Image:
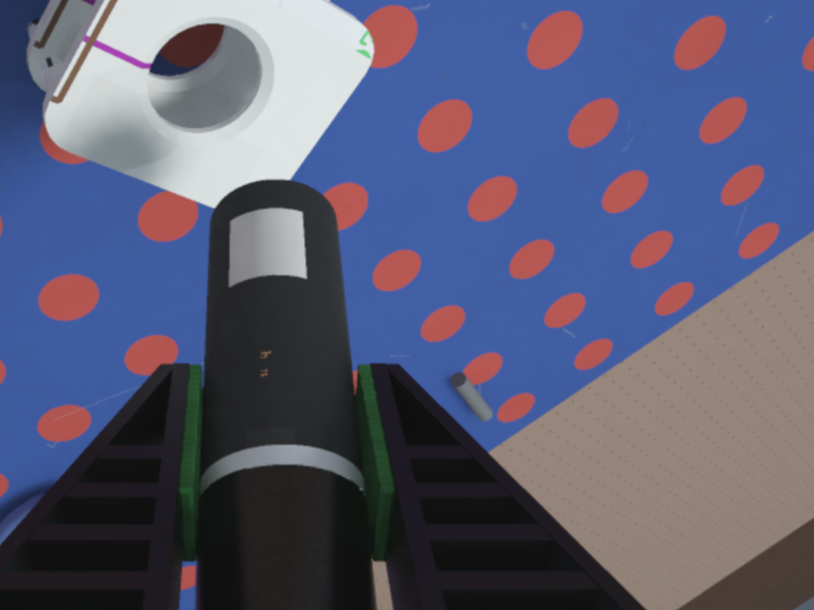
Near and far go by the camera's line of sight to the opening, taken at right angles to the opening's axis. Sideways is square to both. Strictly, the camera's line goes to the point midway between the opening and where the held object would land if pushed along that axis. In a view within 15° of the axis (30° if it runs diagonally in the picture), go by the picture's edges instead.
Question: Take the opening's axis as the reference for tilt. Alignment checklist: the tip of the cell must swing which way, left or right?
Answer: left
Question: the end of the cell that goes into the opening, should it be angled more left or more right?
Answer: left
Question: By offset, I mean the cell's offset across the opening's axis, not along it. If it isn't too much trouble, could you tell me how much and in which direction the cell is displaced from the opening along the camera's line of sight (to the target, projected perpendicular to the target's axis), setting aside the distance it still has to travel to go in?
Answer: 5 mm away from the camera
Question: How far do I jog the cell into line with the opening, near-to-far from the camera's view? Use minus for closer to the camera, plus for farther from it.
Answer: -5 mm
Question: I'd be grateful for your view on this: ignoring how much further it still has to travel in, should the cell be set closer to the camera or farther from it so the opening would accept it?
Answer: closer
